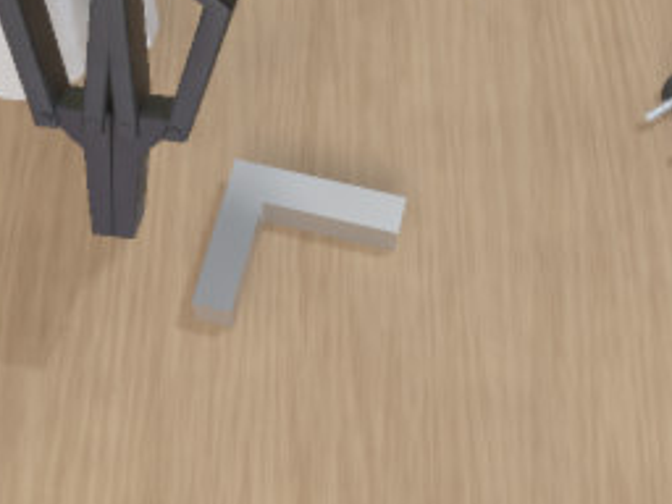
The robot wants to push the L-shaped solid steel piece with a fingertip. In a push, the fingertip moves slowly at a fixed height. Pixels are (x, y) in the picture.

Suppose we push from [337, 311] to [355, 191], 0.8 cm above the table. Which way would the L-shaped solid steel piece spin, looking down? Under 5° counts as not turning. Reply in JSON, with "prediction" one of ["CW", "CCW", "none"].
{"prediction": "CCW"}
